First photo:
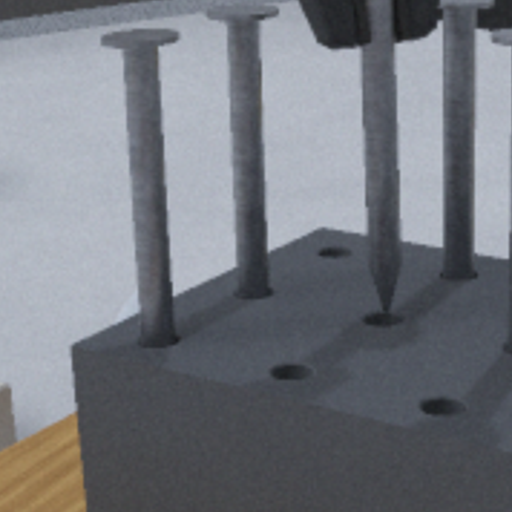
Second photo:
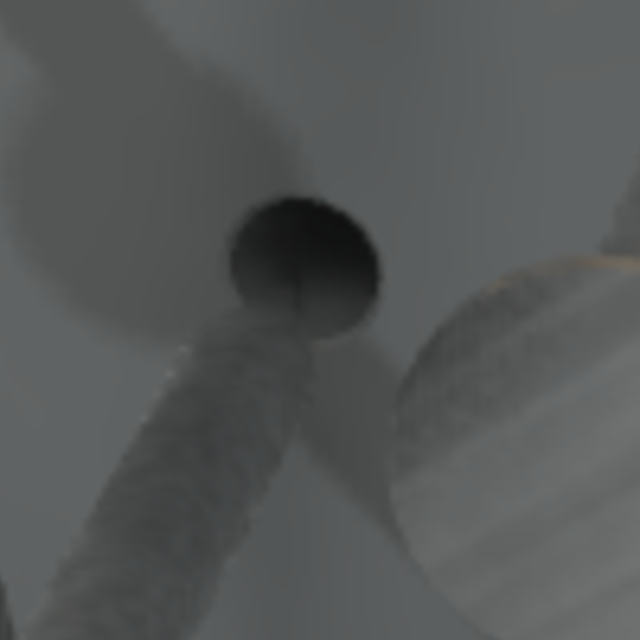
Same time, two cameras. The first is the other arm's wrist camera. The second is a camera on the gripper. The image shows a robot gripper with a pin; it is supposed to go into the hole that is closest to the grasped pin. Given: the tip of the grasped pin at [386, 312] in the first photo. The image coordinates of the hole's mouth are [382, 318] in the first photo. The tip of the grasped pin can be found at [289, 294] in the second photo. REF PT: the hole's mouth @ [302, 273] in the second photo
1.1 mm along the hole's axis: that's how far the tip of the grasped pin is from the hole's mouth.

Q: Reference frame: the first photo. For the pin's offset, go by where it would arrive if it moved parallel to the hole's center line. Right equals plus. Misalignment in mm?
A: 0.7 mm
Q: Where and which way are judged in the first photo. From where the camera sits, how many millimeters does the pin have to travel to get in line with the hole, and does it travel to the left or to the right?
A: 0.7 mm, to the left
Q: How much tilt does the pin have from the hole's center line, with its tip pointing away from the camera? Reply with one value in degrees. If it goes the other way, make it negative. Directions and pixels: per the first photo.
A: -2
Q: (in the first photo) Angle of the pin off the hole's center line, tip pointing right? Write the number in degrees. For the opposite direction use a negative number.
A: 1
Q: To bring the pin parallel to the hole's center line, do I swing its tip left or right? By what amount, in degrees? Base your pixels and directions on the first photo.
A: Left, 1°
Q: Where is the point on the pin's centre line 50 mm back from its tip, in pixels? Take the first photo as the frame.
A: [376, 23]
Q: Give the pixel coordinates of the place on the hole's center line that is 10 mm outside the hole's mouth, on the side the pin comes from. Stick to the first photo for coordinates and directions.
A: [381, 263]
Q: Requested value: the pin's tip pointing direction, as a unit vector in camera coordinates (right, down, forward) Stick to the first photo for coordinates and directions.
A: [0.04, 0.93, 0.35]
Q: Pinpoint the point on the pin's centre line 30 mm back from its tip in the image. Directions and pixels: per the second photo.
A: [128, 601]
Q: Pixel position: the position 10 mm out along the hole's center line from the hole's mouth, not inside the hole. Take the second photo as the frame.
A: [246, 361]
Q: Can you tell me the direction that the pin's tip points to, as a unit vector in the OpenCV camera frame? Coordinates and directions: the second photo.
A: [0.25, -0.45, 0.86]
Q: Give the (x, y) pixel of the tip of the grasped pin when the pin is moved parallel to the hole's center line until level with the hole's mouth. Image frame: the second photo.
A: [295, 285]
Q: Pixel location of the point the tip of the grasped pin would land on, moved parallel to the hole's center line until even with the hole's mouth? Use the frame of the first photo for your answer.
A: [386, 318]
